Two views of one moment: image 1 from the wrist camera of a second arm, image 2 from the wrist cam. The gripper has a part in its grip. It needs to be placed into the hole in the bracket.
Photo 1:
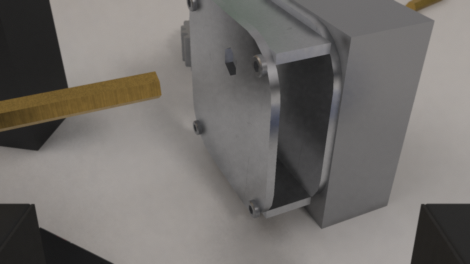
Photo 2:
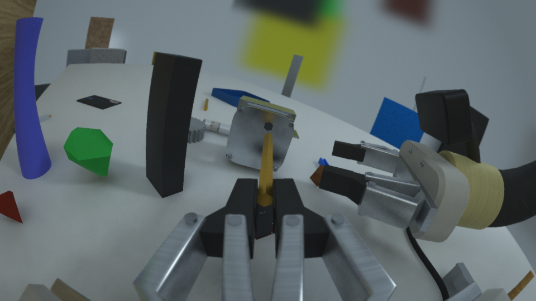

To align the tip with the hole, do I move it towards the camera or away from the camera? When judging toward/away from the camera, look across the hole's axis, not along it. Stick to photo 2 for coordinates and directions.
Towards
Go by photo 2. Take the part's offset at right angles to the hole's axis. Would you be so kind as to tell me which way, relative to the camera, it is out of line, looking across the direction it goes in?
Away from the camera
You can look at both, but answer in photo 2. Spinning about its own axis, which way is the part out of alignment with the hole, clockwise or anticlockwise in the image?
It's out anticlockwise.
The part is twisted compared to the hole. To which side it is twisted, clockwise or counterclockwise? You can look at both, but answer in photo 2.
Counterclockwise
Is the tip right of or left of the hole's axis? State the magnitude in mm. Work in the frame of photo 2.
Right, 0.1 mm
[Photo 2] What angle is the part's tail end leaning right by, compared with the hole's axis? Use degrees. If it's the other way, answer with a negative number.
-1
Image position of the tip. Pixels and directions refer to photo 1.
(157, 84)
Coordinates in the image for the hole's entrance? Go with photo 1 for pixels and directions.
(230, 61)
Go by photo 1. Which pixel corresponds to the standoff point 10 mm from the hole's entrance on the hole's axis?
(196, 68)
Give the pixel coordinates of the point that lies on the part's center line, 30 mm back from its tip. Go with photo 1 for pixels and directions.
(38, 108)
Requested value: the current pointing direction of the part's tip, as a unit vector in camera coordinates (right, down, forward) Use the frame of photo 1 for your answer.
[0.91, -0.23, 0.34]
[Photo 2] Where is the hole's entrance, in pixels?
(268, 126)
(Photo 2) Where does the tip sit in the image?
(268, 136)
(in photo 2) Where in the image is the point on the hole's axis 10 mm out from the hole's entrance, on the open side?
(268, 129)
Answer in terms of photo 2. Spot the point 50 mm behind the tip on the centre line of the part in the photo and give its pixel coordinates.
(266, 165)
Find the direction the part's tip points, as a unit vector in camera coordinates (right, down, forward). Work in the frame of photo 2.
[0.02, -0.39, 0.92]
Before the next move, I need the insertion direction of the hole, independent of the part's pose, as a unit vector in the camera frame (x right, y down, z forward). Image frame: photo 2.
[0.01, -0.40, 0.92]
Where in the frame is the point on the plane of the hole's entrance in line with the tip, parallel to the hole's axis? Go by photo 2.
(268, 128)
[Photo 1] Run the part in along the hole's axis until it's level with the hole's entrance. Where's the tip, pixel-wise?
(231, 69)
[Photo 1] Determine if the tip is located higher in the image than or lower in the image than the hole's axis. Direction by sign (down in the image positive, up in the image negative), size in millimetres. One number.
2.1
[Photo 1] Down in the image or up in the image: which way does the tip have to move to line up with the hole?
Up
